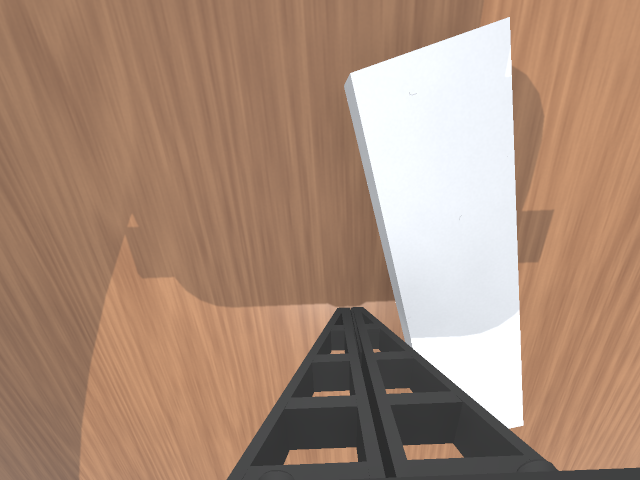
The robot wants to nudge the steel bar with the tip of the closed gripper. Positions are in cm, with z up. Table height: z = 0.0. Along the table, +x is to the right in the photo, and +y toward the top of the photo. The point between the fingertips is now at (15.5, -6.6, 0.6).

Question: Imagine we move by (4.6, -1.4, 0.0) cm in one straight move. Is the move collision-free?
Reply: No.

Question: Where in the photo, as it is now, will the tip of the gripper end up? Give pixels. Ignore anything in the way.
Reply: (465, 341)

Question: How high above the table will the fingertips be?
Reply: 0.6 cm
